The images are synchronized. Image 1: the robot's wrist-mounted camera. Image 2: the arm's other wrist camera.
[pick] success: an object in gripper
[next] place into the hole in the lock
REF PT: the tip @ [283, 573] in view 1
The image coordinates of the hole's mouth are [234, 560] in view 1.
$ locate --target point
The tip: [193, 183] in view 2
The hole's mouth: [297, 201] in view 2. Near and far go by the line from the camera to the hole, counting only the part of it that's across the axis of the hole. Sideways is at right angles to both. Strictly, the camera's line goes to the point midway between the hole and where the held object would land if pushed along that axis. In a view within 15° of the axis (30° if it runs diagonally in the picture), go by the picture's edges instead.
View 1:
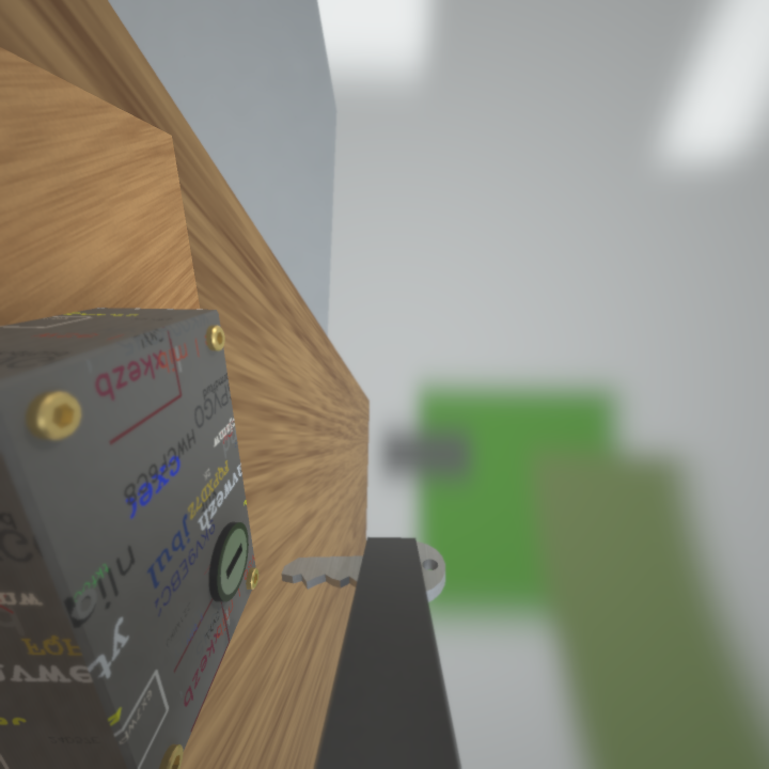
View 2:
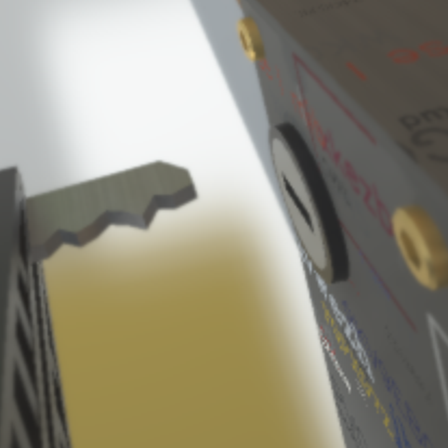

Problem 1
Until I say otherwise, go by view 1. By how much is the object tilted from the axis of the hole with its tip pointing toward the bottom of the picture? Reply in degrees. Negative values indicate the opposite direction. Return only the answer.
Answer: +2

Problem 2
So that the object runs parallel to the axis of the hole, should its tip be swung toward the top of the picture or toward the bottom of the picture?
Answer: up

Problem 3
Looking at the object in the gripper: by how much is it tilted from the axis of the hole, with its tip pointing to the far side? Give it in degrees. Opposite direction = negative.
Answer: +2

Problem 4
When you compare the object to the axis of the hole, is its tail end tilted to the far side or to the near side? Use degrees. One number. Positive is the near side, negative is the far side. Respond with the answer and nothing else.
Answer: +2

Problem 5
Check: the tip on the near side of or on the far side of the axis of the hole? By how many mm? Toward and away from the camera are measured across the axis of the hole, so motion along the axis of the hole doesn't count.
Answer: far side, 4.1 mm

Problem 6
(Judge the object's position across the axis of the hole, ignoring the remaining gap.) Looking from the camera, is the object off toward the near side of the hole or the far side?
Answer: Far side

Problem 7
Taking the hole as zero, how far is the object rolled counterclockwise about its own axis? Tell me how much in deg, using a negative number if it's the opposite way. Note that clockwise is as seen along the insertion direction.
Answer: -6

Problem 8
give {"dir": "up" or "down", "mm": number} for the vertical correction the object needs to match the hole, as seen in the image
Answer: {"dir": "up", "mm": 2.8}
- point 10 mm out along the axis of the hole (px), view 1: [274, 561]
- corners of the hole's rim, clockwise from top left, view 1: [241, 542], [242, 550], [227, 580], [225, 571]
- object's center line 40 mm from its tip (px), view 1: [440, 569]
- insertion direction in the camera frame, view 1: [-1.00, -0.02, 0.00]
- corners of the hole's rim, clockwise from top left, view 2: [281, 170], [310, 215], [315, 236], [286, 189]
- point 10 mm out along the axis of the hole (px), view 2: [216, 220]
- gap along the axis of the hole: 11.5 mm
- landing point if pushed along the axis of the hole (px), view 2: [286, 161]
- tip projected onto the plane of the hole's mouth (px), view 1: [238, 572]
